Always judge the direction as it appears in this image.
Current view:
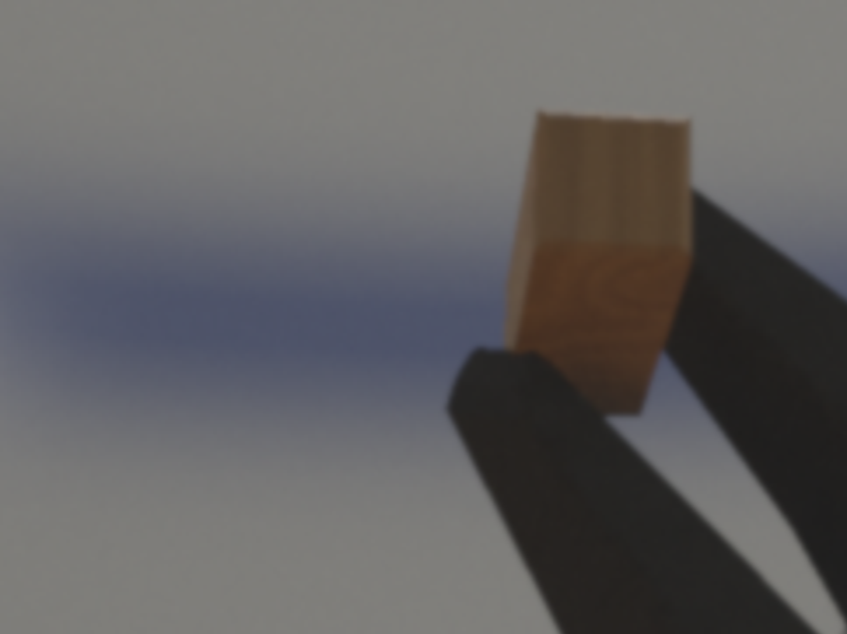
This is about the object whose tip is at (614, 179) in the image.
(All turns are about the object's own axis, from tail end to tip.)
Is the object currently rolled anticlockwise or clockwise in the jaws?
anticlockwise
